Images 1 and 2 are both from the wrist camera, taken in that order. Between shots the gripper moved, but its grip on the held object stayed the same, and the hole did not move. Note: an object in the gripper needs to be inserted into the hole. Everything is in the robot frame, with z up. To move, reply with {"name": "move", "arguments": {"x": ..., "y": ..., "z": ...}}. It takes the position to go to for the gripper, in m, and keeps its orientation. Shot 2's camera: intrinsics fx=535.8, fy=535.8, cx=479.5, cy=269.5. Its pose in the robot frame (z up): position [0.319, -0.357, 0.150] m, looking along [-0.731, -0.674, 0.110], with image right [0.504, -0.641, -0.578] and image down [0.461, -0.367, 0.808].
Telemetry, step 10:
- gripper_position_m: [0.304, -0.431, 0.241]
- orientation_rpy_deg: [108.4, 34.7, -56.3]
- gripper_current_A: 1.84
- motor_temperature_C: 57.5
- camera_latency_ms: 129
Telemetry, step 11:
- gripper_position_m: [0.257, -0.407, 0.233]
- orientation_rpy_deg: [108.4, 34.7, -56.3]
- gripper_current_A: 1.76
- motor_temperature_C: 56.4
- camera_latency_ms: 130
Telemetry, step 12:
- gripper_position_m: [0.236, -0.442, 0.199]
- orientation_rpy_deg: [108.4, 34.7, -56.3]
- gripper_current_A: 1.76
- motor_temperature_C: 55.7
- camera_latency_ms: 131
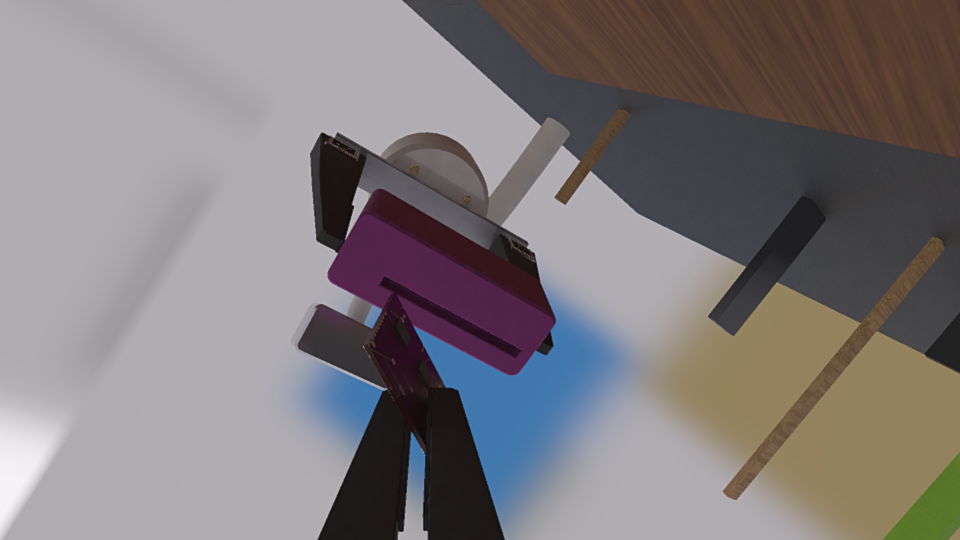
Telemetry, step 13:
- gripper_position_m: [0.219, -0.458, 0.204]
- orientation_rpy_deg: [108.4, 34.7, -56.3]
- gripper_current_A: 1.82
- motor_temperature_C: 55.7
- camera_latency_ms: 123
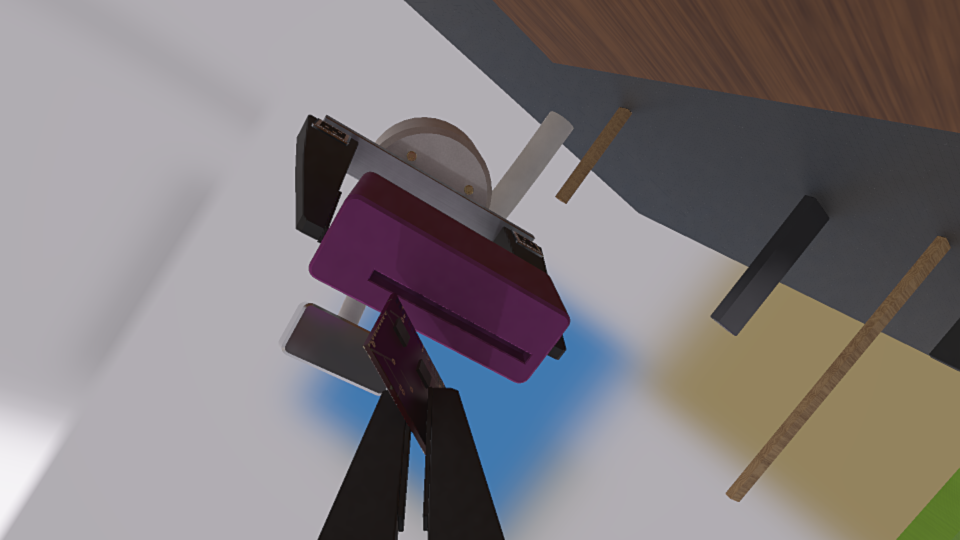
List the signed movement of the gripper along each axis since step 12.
[-0.017, -0.016, 0.005]

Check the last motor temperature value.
55.7 C

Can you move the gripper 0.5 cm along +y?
{"name": "move", "arguments": {"x": 0.219, "y": -0.453, "z": 0.204}}
